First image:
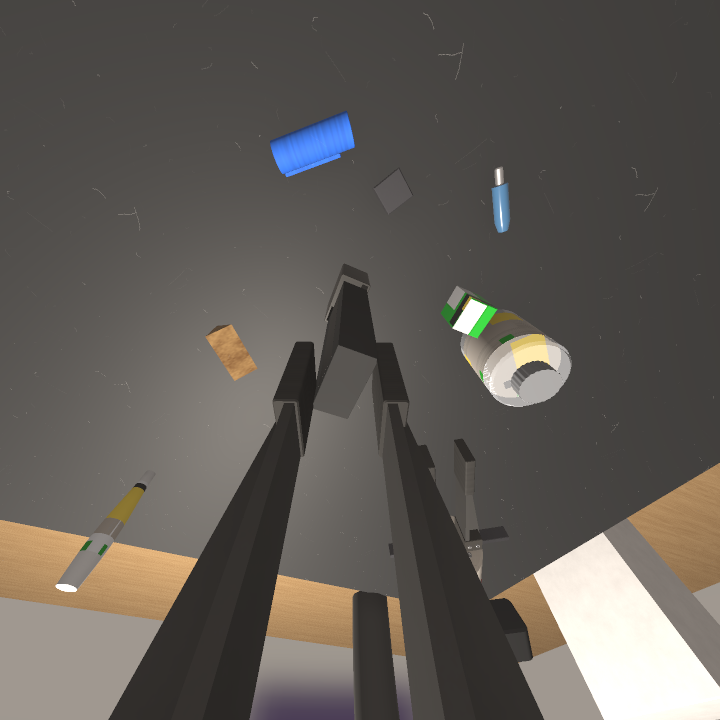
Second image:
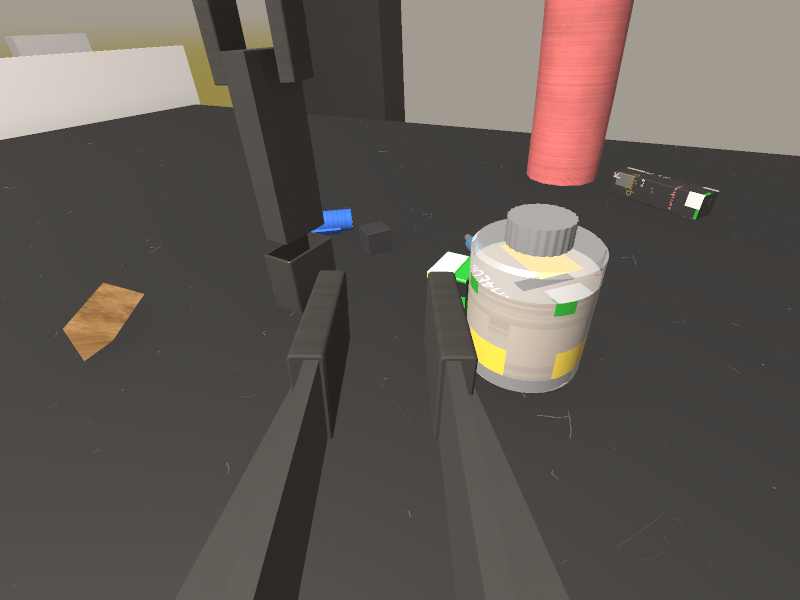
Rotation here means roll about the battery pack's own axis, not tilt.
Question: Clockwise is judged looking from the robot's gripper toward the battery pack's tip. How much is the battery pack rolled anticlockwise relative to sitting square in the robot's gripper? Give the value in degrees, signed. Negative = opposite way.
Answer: -21.6

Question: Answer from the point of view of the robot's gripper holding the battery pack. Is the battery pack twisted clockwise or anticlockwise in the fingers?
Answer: clockwise

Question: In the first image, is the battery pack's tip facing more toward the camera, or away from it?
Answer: away

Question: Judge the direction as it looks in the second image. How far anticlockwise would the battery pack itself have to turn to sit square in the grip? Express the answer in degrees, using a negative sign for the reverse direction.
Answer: 21.6

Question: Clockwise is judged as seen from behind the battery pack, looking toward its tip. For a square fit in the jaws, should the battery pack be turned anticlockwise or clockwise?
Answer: anticlockwise
